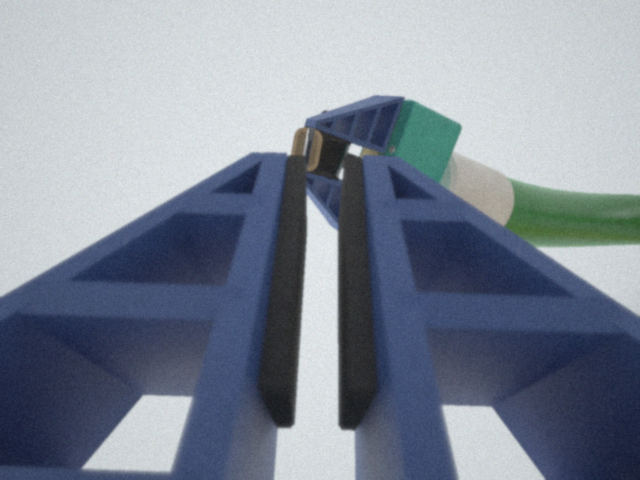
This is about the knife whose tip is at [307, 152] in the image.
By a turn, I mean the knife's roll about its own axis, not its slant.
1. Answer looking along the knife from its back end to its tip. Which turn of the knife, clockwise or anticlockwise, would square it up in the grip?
anticlockwise
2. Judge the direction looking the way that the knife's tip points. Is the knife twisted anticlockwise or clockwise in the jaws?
clockwise
